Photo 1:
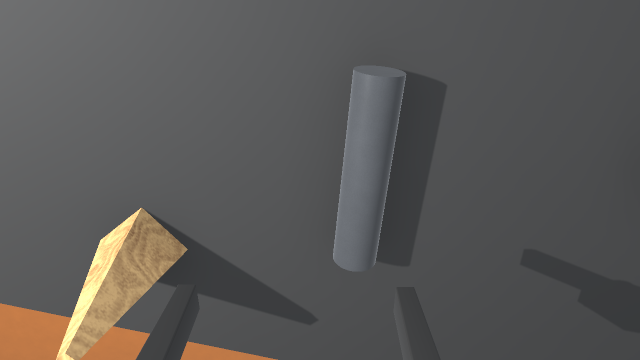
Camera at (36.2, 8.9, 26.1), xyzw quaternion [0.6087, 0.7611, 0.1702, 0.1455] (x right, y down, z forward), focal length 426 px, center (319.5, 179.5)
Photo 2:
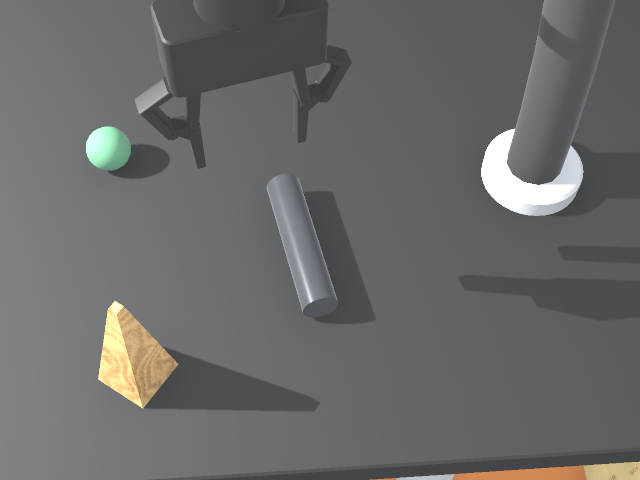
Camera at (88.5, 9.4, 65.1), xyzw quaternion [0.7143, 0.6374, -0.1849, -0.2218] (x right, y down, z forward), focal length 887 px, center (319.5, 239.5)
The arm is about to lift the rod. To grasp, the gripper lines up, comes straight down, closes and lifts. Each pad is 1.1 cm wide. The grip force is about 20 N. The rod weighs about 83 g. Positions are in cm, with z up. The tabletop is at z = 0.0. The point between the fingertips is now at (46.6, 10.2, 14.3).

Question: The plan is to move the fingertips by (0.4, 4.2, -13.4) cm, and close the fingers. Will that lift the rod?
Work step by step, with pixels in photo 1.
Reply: Open fingertips: (317, 172) and (425, 173)
Their height above the table: 0.9 cm
Way in: clear.
The fingers overlap it by 2.1 cm from their tips.
Width at the pads: 3.0 cm
Once gripped, the pads press on it head-on.
Weight: about 83 g
Center of mass: (365, 174), 0.2 cm horizontally from the middle of where it's gripped
The pads can hold that.
Answer: Yes.
